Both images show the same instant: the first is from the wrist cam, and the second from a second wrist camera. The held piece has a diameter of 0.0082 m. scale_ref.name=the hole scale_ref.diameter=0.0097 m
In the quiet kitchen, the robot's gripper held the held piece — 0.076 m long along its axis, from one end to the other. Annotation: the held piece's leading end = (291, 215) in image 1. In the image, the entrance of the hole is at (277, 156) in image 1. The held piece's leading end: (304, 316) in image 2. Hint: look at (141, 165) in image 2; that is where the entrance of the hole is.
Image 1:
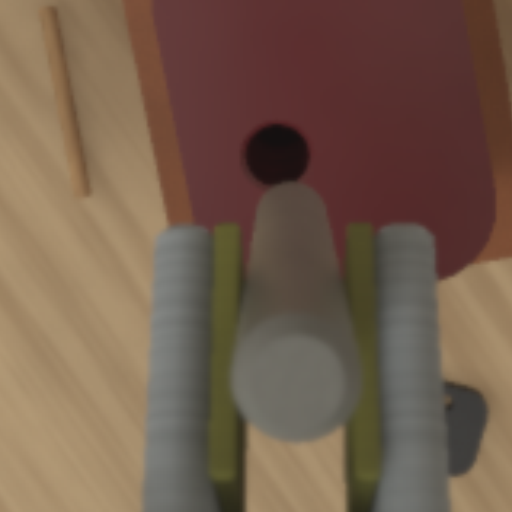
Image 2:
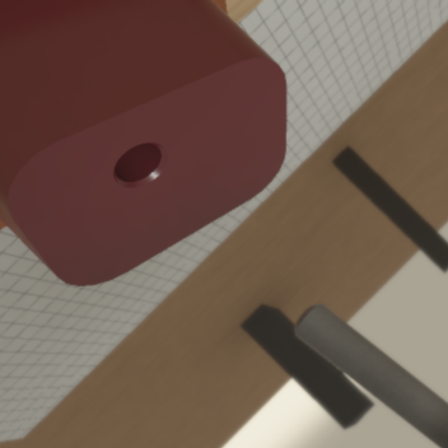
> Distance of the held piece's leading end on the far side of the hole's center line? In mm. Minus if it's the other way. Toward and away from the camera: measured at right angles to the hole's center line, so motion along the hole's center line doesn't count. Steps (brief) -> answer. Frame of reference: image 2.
Image 2: tip at (304, 316), hole at (141, 165)
Image 1: tip at (291, 215), hole at (277, 156)
Let g be the gap along the axis, d the offset away from image 2's camera, and s the offset downward in image 2
s ≈ -1.6 mm
In image 2 it looks 37.1 mm out along the axis: 0.82 g + 0.58 d = 37.1
In image 1 it looks 1.9 mm across the axis (right is positive): 0.86 d + 0.51 s = 1.9
Solving: g = 43.0 mm, d = 3.2 mm
Answer: 3.2

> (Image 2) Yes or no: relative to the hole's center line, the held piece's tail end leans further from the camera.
Yes

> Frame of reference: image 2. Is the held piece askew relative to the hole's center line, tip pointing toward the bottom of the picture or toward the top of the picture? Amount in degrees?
7 degrees down
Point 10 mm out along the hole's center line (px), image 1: (276, 172)
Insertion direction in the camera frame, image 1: [0.03, -0.11, 0.99]
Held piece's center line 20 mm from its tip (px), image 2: (383, 377)
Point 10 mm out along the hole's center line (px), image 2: (176, 200)
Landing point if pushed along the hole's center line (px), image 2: (155, 168)
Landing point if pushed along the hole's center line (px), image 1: (291, 137)
